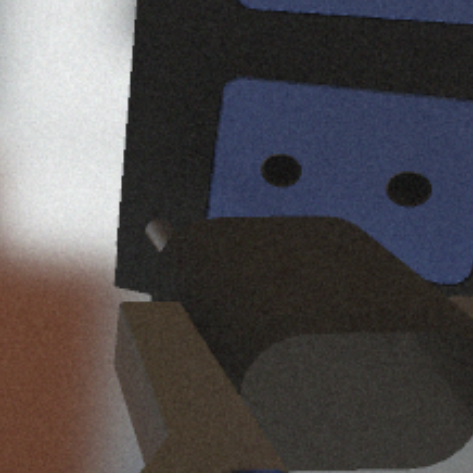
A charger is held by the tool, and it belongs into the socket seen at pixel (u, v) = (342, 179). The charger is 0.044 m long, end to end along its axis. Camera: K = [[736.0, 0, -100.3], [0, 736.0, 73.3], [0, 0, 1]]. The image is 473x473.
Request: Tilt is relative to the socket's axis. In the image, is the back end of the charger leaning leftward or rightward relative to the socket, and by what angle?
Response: Rightward, 25°
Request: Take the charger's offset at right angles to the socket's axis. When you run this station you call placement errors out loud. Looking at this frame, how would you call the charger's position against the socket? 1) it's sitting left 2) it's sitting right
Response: 1
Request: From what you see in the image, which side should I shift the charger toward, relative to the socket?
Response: The right
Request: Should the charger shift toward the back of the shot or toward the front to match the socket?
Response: Toward the front
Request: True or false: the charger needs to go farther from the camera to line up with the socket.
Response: False
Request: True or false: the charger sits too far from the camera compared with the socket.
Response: True
